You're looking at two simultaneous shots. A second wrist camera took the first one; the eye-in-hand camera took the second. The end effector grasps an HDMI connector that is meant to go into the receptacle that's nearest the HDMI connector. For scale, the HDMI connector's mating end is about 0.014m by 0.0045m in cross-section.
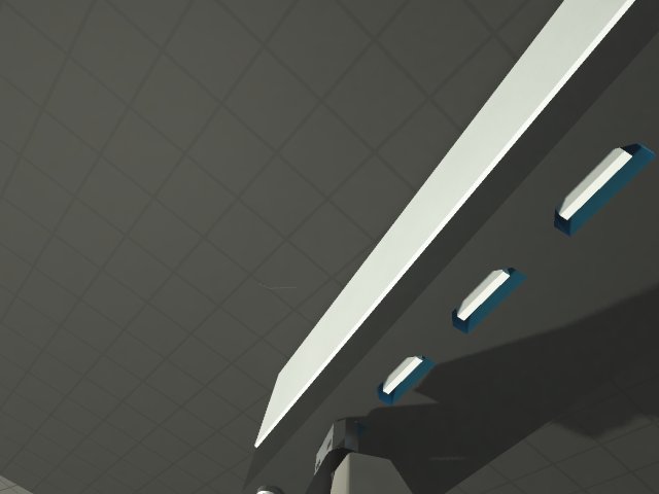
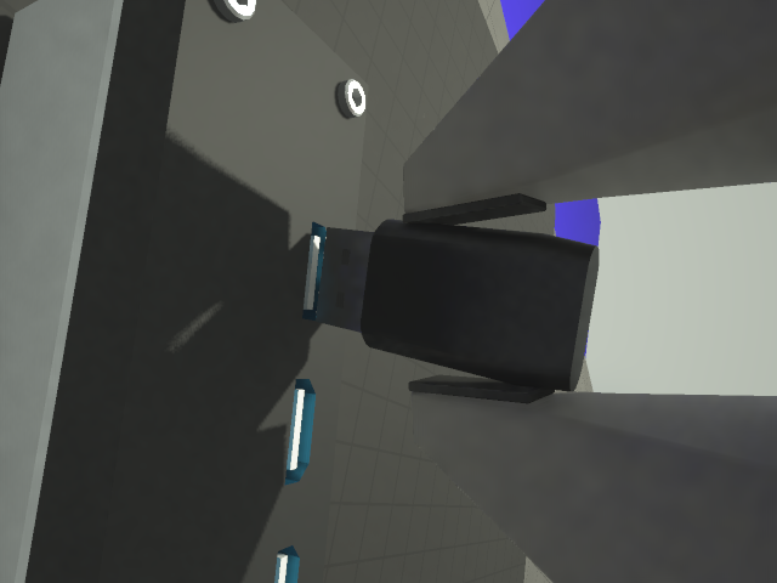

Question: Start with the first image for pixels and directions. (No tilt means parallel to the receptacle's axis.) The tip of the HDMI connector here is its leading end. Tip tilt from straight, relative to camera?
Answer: 7.9° away from the camera.
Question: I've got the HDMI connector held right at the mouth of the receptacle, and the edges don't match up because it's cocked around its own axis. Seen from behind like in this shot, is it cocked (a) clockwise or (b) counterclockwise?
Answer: b
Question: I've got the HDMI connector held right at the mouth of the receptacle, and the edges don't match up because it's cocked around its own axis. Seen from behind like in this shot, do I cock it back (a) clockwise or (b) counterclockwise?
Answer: a
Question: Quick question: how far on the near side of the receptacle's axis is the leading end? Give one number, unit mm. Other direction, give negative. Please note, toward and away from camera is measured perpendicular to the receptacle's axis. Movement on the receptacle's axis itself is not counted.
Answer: +1
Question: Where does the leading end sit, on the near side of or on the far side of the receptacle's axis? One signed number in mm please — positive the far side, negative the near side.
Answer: -1
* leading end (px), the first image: [334, 441]
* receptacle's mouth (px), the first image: [340, 439]
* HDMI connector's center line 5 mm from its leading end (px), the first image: [333, 461]
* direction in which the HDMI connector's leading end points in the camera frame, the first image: [0.06, -0.37, 0.93]
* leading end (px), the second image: [329, 274]
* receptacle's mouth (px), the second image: [317, 272]
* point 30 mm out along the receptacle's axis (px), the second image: [517, 268]
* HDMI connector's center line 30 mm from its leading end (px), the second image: [524, 309]
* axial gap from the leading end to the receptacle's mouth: 1 mm
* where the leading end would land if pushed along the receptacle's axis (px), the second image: [322, 275]
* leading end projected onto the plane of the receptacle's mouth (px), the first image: [335, 436]
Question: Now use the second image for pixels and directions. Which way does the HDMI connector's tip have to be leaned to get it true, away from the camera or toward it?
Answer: Toward
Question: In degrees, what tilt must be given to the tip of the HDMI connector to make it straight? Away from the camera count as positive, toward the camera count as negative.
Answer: -2.3°
